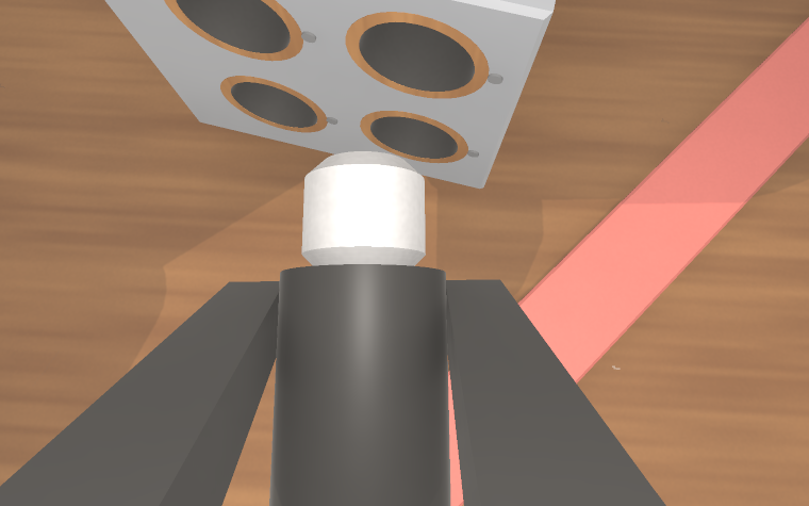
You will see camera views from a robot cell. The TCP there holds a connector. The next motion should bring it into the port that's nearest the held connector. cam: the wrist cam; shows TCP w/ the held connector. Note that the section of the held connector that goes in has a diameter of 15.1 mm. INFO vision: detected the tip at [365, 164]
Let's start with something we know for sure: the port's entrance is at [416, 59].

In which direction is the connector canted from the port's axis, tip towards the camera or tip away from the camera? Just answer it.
Towards
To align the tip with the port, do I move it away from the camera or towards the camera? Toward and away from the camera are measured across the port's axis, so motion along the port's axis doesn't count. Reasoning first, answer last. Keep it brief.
Tip at [365, 164], port at [416, 59]
Gap along the axis ≈ 15.3 mm
Pushed straight in, it lands at [395, 62]
Its miss has a component of 9.1 px away from the camera
Scale that way ≈ 3.87 px/mm
Offset = 9.1 / 3.87 = 2.4 mm
Answer: Towards
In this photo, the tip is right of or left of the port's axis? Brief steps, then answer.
Tip at [365, 164], port at [416, 59]
Gap along the axis ≈ 15.3 mm
Pushed straight in, it lands at [395, 62]
Its miss has a component of 19.5 px left
Scale that way ≈ 7.45 px/mm
Offset = 19.5 / 7.45 = 2.6 mm
Answer: Left
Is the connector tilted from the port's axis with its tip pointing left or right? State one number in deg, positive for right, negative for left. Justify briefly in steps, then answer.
Tip at [365, 164]
30 mm back along its center line: [362, 412]
If it were straight, that would be at [293, 406]
The difference has a component of 68.7 px right
At about 8.79 px/mm, that's 68.7 / 8.79 = 7.8 mm
Its tail end leans asin(7.8 / 30) = 15° that way, so its tip points left
Answer: -15
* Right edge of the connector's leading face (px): [406, 165]
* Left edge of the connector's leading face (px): [323, 162]
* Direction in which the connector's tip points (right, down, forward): [-0.01, -0.97, 0.24]
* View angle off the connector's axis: 73°
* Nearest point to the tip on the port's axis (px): [386, 163]
